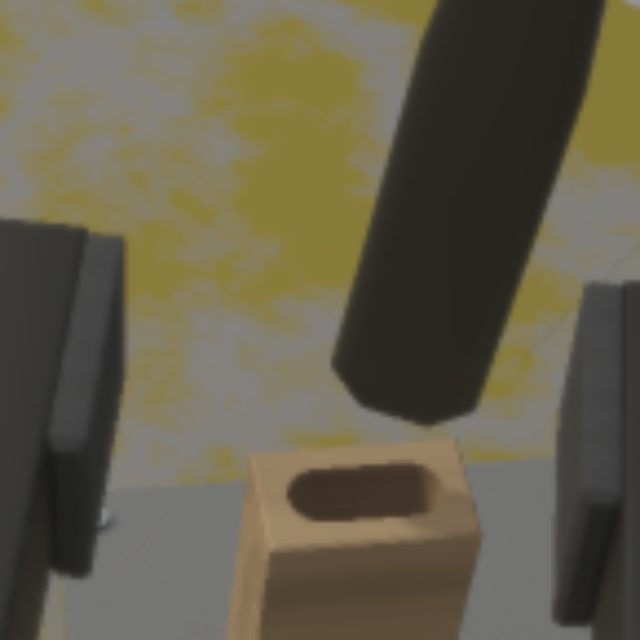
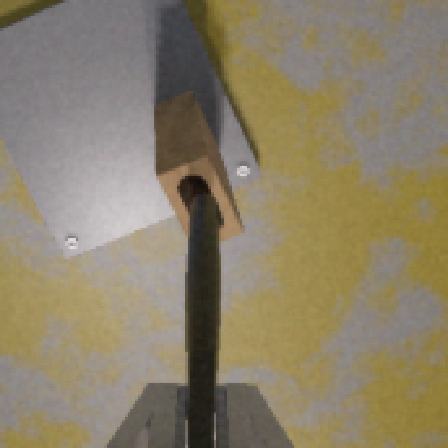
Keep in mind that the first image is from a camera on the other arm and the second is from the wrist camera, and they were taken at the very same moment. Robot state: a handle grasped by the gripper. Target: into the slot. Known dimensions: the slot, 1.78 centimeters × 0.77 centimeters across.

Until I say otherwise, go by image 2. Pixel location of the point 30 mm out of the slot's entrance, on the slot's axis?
[209, 253]
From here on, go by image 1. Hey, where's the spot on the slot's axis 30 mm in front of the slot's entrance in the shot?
[398, 312]
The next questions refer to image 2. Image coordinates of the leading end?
[204, 221]
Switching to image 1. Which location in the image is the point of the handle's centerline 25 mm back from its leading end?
[449, 238]
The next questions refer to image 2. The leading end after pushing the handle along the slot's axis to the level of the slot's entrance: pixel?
[200, 199]
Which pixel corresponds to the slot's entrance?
[200, 204]
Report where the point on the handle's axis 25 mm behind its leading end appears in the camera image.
[203, 258]
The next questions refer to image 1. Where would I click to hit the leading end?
[397, 405]
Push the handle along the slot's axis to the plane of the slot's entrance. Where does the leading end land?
[380, 494]
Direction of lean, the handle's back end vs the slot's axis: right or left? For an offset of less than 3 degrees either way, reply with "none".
right
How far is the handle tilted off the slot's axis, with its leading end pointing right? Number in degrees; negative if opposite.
-4.7
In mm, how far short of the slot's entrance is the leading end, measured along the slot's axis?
15.5 mm
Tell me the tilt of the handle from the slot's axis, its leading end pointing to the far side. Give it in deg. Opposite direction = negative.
-3.8
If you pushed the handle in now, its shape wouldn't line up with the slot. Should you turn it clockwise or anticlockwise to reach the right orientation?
Turn it anticlockwise.
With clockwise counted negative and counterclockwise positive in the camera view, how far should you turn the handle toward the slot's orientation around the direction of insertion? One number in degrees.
+24.7°
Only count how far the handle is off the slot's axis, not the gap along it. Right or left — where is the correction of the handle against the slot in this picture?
Left
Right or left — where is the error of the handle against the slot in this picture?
Right
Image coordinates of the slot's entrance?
[365, 492]
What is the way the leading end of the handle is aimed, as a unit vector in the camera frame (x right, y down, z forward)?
[-0.20, 0.70, 0.69]
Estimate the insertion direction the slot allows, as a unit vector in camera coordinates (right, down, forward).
[-0.11, 0.67, 0.74]
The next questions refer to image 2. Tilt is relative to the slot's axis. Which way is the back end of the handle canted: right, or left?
It's canted left.
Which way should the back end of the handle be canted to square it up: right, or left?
It should be canted right.
